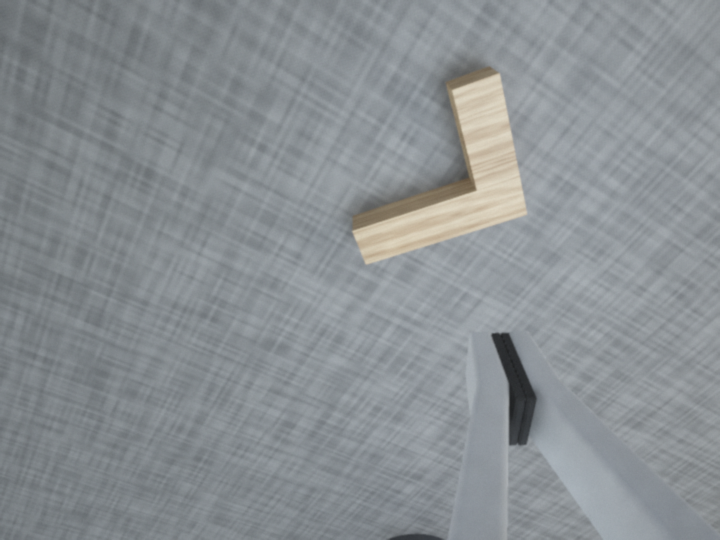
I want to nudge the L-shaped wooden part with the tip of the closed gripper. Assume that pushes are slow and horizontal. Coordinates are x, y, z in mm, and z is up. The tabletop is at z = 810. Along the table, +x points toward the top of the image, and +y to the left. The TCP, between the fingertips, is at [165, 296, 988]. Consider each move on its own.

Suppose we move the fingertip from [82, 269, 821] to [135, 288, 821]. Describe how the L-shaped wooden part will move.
It slides, and turns clockwise by about 20° (seen from above).

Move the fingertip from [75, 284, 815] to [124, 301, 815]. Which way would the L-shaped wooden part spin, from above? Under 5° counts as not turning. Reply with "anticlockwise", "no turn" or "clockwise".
clockwise

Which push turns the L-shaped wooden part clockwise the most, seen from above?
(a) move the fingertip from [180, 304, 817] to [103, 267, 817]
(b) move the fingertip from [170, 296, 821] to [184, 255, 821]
(b)
